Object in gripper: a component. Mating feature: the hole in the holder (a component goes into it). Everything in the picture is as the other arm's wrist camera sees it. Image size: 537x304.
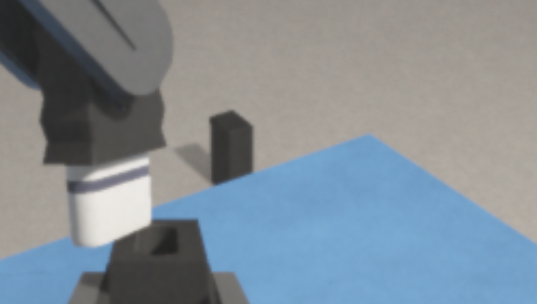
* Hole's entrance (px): (158, 237)
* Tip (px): (113, 233)
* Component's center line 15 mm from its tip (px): (108, 146)
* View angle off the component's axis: 77°
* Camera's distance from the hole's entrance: 12.7 cm
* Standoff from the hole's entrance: 1 mm
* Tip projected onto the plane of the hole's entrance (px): (113, 237)
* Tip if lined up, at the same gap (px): (158, 233)

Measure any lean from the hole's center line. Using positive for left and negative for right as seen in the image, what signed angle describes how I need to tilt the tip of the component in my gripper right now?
3°

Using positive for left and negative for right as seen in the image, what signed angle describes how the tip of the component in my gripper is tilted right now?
-3°

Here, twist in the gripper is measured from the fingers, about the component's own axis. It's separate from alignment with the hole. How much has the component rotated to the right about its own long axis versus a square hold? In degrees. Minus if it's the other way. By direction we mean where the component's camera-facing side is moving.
13

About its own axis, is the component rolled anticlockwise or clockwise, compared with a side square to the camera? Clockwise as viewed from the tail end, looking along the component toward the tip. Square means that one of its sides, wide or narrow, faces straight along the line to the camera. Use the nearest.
Clockwise

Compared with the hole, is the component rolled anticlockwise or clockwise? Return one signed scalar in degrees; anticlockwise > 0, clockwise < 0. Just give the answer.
-29

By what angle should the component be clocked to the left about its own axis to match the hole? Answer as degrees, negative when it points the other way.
-29

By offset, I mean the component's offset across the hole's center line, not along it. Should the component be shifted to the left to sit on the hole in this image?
No

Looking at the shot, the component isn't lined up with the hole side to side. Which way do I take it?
Right
